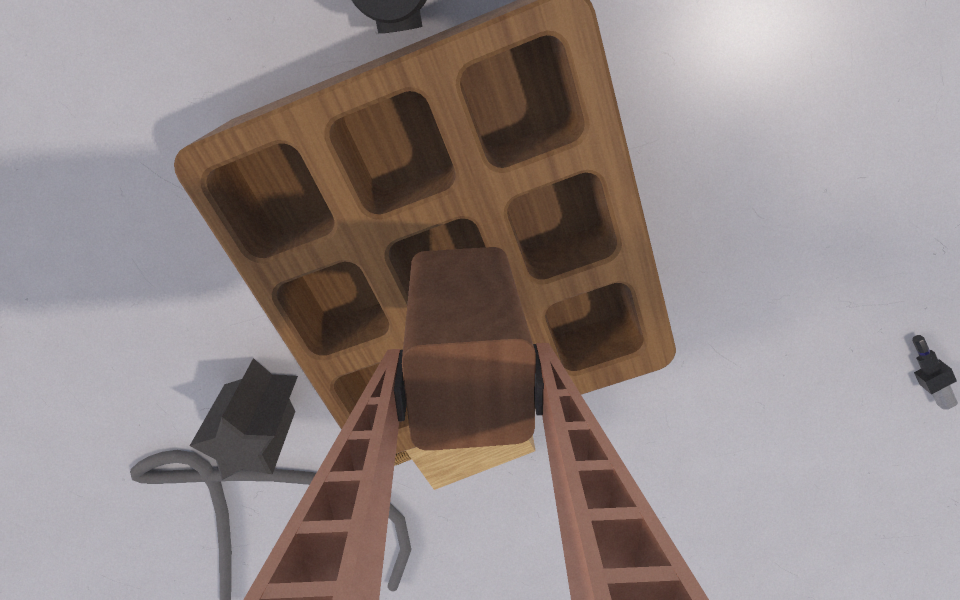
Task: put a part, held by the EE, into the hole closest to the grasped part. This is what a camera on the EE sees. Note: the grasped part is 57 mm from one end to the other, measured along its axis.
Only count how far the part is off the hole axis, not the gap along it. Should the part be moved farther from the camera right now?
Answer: Yes
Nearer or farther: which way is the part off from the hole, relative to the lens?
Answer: Nearer
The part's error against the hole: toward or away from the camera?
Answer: Toward
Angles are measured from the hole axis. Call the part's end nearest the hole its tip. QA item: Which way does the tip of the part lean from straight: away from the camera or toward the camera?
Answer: The tip leans 2° away from the camera.
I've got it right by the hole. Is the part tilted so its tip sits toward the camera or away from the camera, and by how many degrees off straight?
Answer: Tip away from the camera, 2°
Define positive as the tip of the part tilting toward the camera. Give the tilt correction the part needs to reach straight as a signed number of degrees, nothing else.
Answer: 2
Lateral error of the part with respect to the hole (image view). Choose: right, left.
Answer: Right
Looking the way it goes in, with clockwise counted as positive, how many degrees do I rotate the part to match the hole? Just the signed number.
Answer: -18
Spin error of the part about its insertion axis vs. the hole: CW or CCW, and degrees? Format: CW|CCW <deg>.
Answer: CW 18
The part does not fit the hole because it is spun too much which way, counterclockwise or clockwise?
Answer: clockwise
